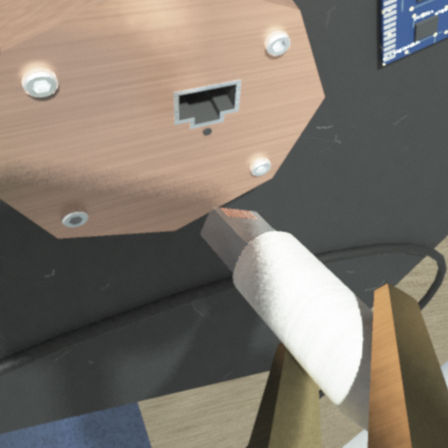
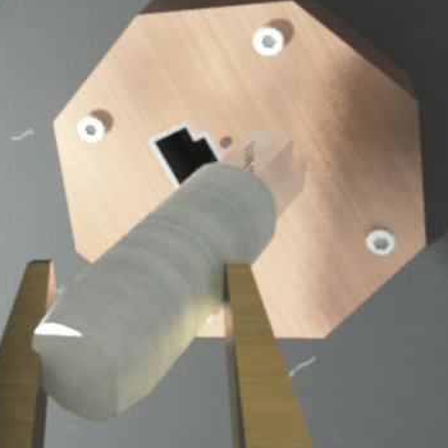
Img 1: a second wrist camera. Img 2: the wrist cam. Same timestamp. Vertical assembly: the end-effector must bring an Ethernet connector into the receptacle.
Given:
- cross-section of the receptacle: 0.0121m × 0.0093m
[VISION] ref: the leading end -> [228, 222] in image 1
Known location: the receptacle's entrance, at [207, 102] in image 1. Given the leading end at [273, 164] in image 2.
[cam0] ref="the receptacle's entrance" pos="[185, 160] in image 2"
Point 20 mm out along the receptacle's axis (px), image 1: [245, 172]
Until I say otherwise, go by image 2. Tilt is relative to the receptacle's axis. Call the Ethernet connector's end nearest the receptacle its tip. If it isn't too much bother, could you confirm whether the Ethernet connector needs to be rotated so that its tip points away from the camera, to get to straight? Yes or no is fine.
Yes
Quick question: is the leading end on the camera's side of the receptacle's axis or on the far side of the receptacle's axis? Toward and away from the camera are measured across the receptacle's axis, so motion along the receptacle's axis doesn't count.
Camera's side
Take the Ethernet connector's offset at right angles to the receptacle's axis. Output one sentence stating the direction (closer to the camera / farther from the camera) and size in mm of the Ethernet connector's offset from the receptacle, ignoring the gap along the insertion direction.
The Ethernet connector is 12.0 mm closer to the camera.
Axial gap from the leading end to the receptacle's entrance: 17.4 mm
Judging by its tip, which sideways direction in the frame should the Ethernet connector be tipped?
Left
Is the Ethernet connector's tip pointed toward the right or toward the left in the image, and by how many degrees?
Toward the right, 18°
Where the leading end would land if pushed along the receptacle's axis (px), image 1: [200, 164]
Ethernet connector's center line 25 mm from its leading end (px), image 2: [202, 238]
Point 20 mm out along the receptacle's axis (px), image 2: [166, 209]
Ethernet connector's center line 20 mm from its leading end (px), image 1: [278, 275]
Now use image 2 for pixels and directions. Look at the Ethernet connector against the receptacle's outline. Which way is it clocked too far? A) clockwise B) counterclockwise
A
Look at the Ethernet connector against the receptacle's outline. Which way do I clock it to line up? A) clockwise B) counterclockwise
B
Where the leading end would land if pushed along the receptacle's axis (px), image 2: [278, 125]
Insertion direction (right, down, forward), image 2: [0.22, -0.27, 0.94]
